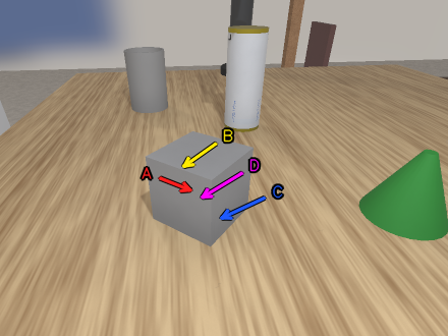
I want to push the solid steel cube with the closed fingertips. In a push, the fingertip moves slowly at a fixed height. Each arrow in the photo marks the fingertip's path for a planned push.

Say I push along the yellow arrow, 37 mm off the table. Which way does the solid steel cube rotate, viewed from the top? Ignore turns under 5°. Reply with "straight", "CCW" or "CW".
CCW
